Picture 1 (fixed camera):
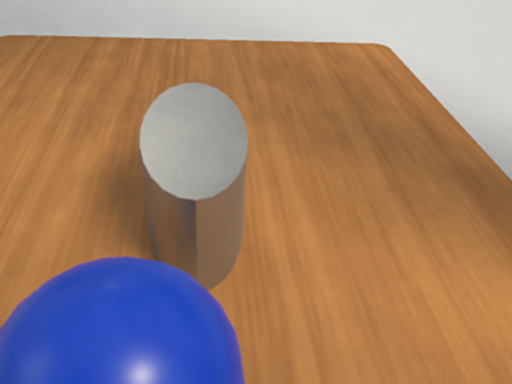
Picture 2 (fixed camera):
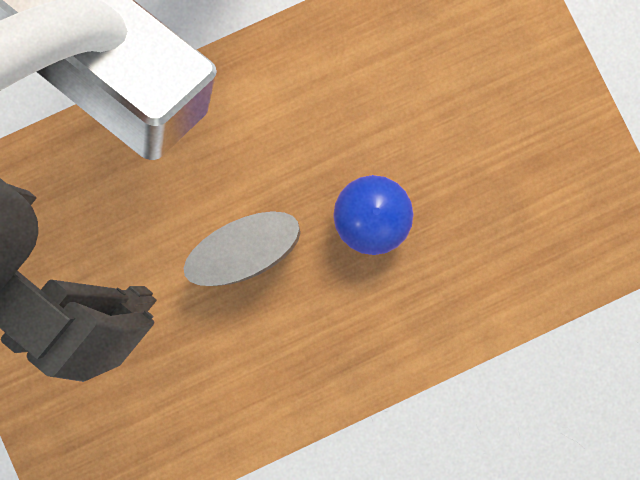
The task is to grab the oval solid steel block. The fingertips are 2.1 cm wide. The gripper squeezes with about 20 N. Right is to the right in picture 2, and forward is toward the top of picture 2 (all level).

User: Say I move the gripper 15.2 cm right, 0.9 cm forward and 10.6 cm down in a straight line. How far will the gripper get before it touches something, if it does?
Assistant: All the way
